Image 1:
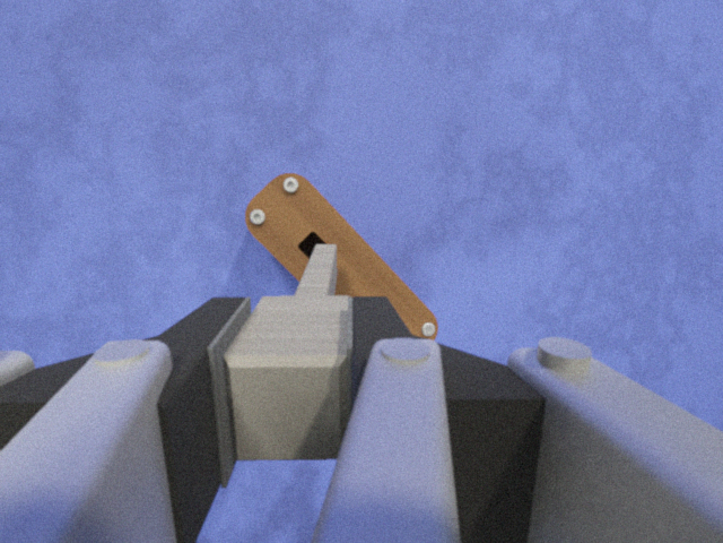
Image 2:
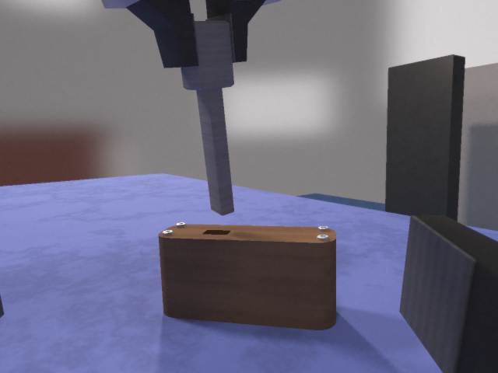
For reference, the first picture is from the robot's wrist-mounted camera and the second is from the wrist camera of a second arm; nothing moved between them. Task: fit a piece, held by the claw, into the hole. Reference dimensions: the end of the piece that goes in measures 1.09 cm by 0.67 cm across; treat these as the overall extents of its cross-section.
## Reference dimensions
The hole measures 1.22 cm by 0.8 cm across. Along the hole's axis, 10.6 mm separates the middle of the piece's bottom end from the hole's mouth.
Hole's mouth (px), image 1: x=317, y=250
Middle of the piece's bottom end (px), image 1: x=326, y=261
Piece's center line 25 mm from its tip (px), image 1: x=320, y=284
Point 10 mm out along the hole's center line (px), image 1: x=319, y=252
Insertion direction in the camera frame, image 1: [-0.17, -0.09, 0.98]
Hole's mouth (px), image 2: x=216, y=232
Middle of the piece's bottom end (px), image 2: x=222, y=210
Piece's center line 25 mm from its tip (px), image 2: x=216, y=158
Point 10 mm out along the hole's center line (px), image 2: x=215, y=211
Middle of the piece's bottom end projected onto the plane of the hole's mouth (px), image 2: x=223, y=232
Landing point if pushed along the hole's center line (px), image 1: x=323, y=258

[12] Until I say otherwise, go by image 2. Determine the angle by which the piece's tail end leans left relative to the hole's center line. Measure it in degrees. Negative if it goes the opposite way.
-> +4

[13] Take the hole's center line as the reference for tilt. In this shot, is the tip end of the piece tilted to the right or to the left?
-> It's tilted to the right.

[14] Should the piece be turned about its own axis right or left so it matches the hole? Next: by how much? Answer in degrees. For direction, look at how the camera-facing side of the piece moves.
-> 43° right

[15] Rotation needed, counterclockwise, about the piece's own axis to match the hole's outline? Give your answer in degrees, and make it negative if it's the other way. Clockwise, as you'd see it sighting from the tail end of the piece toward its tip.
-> +43

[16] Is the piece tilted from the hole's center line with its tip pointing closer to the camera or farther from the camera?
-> Farther

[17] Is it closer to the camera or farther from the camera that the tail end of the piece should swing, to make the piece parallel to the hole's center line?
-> Farther

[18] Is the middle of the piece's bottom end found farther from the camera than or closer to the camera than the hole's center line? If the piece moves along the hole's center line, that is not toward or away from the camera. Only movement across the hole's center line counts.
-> Closer

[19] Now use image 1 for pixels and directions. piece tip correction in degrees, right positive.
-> -9

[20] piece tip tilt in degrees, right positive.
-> 9
